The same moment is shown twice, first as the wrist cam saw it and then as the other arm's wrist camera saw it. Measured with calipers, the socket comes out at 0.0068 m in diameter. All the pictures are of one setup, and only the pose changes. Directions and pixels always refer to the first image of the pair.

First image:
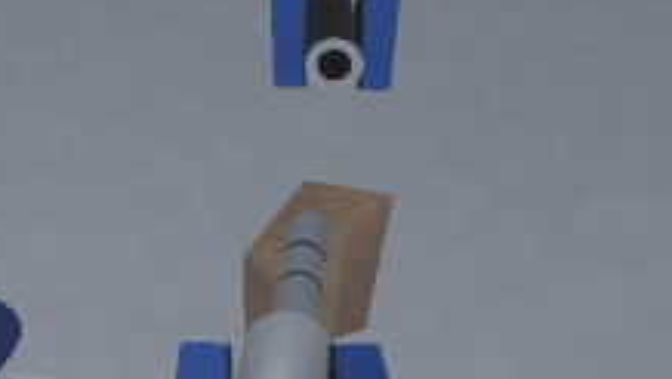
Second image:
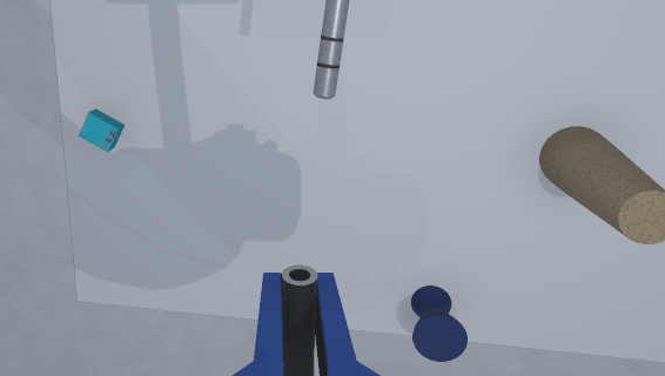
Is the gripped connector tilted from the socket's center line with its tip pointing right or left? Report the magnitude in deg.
right, 7°
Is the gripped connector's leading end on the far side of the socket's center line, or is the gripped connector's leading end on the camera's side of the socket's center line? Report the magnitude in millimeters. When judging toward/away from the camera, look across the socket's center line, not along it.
camera's side, 1 mm
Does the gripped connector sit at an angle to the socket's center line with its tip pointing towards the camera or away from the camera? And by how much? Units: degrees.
away, 1°
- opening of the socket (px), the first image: (334, 64)
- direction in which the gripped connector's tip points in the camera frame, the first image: [0.15, -0.29, 0.95]
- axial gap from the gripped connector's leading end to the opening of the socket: 57 mm

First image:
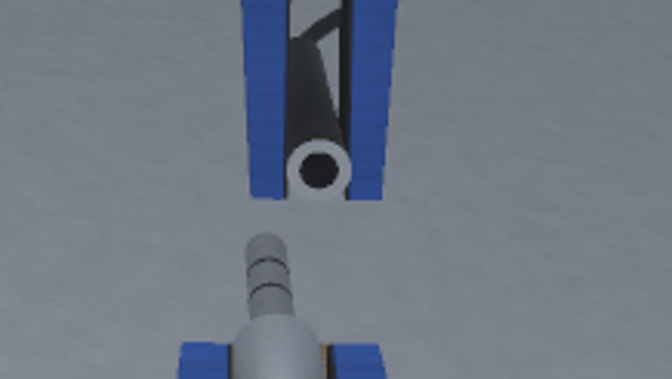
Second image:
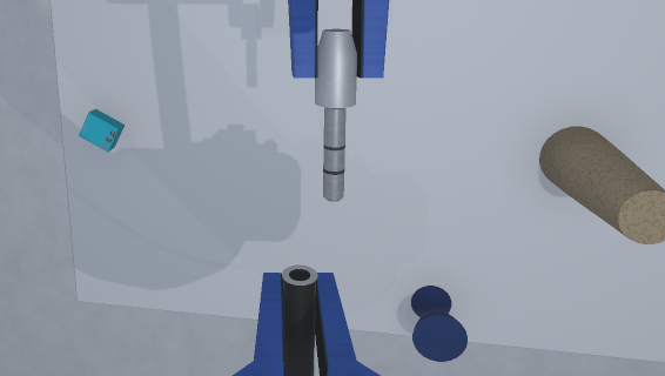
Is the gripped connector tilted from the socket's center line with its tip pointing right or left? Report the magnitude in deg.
0°
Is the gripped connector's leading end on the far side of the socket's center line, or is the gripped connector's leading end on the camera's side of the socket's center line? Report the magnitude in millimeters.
far side, 1 mm
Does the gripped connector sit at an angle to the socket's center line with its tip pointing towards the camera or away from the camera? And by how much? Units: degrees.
0°
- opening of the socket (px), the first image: (319, 170)
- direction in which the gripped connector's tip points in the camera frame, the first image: [-0.02, -0.18, 0.98]
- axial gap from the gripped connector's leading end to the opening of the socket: 24 mm

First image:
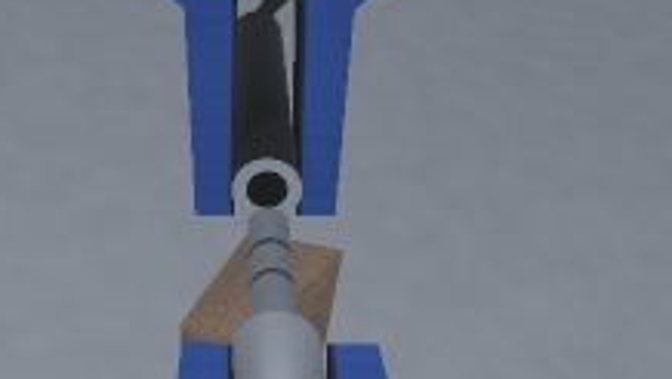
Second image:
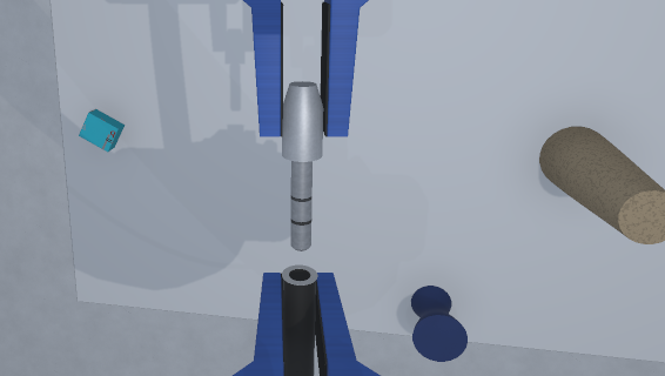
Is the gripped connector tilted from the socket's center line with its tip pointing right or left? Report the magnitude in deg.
0°
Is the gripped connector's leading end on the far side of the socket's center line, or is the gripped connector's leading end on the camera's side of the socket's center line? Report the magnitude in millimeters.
0 mm
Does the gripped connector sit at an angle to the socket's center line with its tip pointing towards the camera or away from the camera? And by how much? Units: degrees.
0°
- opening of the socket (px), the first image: (267, 189)
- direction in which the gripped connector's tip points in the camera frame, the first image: [-0.01, -0.30, 0.95]
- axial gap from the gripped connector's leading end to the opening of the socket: 9 mm

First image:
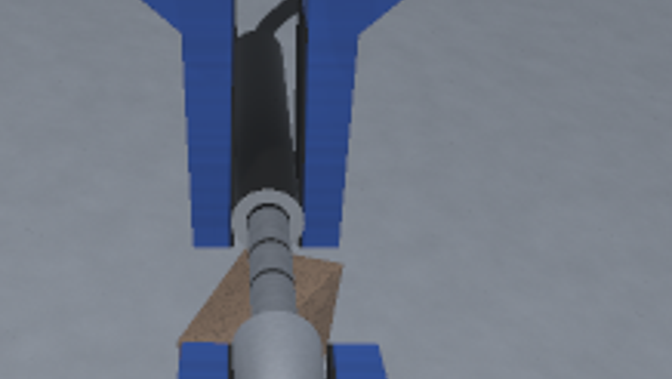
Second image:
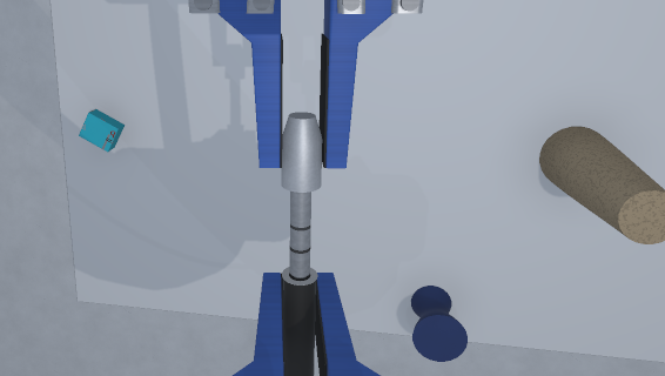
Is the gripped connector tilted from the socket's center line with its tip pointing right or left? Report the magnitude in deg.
0°
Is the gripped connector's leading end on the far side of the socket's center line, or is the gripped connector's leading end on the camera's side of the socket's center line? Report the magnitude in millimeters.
0 mm
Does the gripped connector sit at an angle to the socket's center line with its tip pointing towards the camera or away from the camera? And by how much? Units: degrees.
0°
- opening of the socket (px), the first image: (267, 221)
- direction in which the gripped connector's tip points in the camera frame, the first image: [-0.01, -0.30, 0.95]
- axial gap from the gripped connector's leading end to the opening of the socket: 0 mm

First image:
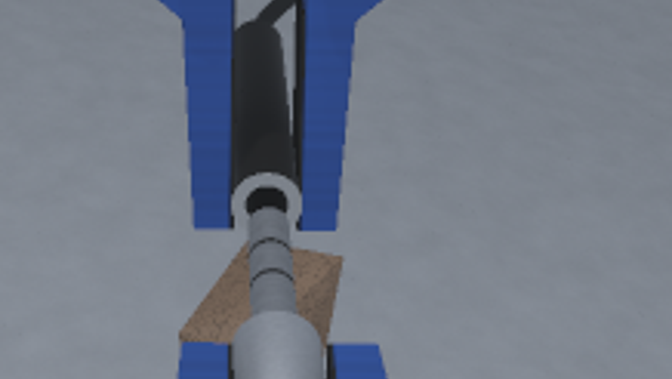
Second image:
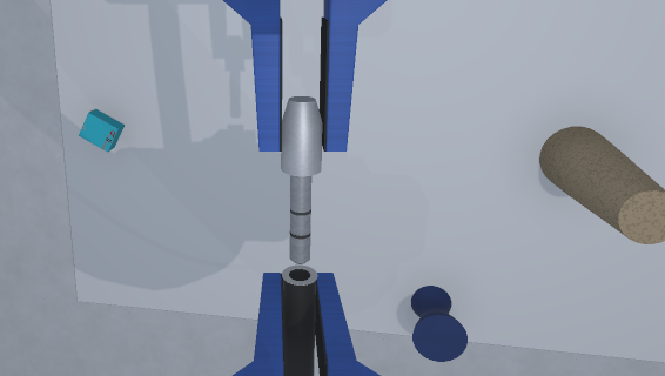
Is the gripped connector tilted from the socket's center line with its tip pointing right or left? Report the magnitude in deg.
0°
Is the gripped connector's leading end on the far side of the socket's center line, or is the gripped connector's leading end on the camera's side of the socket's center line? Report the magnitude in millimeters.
0 mm
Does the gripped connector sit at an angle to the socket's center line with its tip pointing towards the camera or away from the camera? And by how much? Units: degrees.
0°
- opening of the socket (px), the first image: (266, 204)
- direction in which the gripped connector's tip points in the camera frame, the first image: [-0.01, -0.30, 0.95]
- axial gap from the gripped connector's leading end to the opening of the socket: 5 mm

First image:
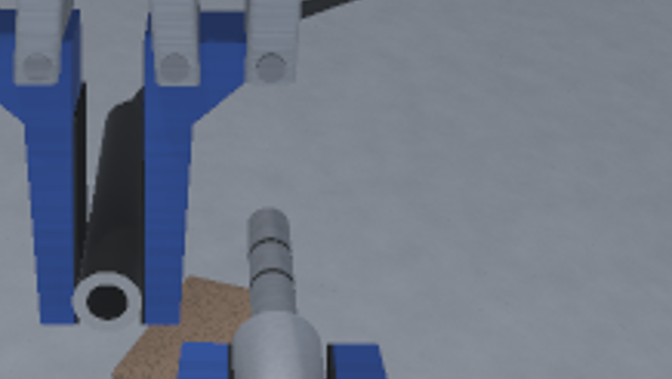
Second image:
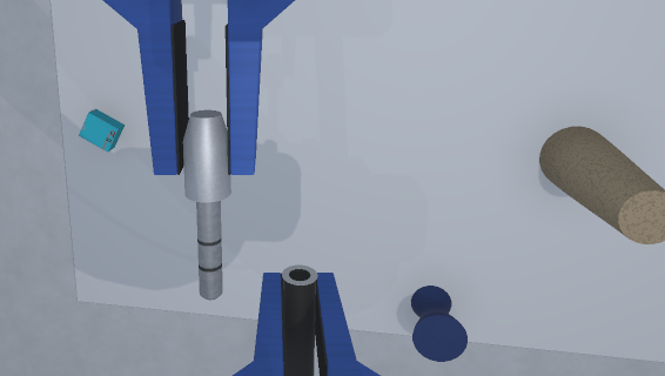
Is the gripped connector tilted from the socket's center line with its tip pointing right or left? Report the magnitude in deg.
0°
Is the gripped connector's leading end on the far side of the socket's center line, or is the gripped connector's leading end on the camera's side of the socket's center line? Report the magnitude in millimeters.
camera's side, 19 mm
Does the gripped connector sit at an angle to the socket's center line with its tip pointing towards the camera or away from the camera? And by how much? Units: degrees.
0°
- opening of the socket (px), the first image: (107, 302)
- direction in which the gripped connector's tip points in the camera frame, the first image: [-0.01, -0.30, 0.95]
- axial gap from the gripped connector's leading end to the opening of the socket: 6 mm
